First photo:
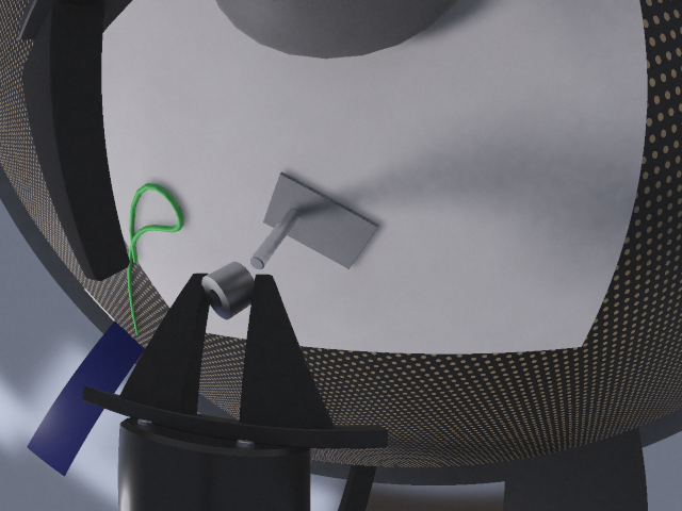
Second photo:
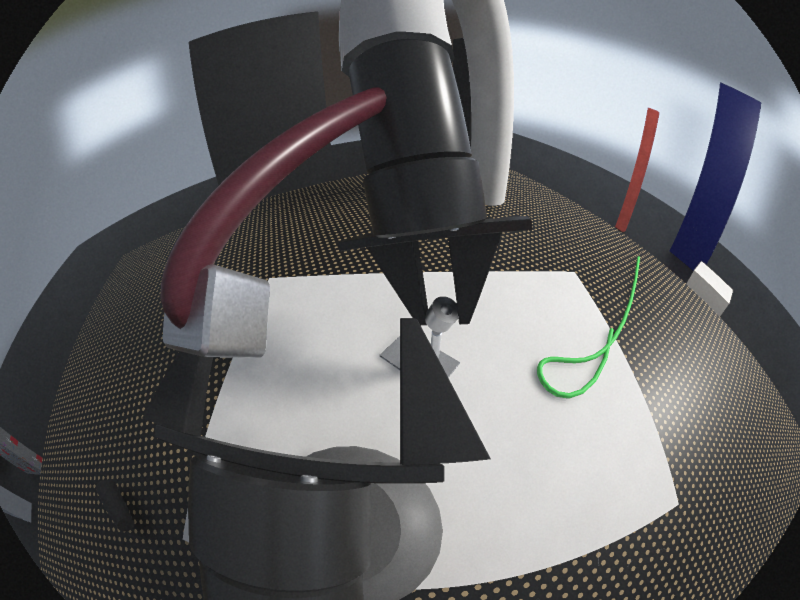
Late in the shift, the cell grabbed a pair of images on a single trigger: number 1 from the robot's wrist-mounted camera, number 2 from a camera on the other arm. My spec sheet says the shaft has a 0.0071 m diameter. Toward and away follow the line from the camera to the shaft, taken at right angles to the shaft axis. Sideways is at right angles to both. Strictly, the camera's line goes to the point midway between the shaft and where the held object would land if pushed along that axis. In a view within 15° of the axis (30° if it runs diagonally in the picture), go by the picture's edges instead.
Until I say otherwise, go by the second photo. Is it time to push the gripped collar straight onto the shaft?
No. Tilt the gripped collar's tail end 18° to the left and 11° away from the viewer, pivoting on its leading end. Then slide it straight on.
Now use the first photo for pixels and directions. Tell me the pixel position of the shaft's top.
x=256, y=263
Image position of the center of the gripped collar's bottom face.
x=242, y=282
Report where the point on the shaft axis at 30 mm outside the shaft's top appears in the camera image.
x=219, y=315
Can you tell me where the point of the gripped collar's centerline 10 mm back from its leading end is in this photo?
x=223, y=293
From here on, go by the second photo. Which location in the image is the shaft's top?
x=436, y=331
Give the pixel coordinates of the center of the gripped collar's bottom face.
x=438, y=319
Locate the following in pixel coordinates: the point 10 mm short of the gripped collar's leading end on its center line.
x=444, y=312
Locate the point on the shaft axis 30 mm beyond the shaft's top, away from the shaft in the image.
x=440, y=299
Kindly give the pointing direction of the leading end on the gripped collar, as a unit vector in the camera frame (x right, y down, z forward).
[-0.25, 0.53, 0.81]
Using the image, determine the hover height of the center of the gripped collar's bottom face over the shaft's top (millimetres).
11.9 mm
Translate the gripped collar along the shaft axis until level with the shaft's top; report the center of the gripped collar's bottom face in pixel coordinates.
x=436, y=331
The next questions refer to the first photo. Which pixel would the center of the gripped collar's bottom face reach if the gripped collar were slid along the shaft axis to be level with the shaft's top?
x=256, y=263
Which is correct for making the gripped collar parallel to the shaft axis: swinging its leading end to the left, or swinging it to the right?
Left
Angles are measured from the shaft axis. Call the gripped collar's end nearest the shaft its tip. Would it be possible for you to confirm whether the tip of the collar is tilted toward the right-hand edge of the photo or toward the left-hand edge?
It is tilted toward the right-hand edge.
